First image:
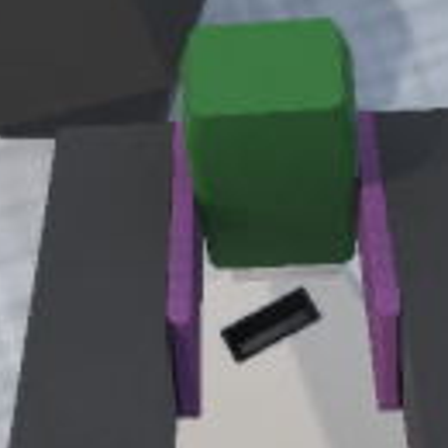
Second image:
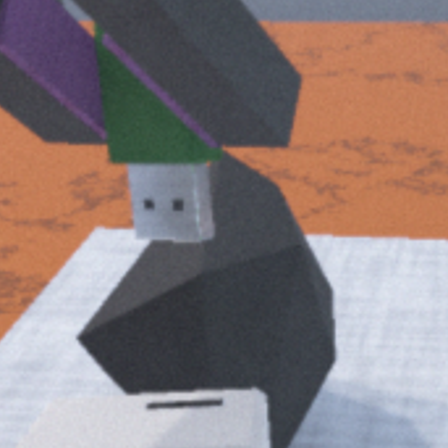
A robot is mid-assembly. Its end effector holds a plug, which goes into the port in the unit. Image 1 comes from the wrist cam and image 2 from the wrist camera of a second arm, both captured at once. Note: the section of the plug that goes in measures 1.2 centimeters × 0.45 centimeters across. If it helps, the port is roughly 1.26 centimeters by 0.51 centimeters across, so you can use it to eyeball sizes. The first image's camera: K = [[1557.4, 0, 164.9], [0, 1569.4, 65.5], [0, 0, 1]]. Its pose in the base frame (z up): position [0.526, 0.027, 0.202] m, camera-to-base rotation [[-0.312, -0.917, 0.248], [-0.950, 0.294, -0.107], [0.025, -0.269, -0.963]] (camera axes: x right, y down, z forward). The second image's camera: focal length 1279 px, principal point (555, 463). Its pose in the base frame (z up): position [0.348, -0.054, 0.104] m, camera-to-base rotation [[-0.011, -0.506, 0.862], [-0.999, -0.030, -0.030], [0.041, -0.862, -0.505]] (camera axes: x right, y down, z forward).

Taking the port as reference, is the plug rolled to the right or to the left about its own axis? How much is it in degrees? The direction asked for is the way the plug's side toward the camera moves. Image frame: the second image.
26.9° left

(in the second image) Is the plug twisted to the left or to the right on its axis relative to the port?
left

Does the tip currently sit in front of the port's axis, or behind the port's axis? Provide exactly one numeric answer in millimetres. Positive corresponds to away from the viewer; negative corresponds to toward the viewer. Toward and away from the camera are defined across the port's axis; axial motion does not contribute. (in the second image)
-3

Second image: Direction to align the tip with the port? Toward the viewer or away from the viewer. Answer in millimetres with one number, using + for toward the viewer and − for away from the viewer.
-3
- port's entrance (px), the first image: (270, 324)
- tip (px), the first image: (284, 261)
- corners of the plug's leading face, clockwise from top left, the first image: (230, 245), (336, 239), (339, 277), (231, 283)
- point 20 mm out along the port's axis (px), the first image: (265, 269)
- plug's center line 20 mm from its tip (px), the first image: (277, 192)
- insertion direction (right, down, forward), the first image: [0.09, 0.47, 0.88]
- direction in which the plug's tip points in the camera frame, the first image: [0.10, 0.46, 0.88]
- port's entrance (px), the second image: (184, 404)
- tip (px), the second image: (174, 238)
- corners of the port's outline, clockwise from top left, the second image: (148, 402), (223, 399), (221, 406), (144, 410)
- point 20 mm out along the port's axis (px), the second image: (174, 286)
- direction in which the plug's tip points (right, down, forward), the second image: [0.02, 0.96, 0.29]
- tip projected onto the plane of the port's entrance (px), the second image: (189, 408)
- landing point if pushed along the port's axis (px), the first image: (289, 340)

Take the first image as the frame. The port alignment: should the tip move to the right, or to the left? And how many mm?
2 mm left
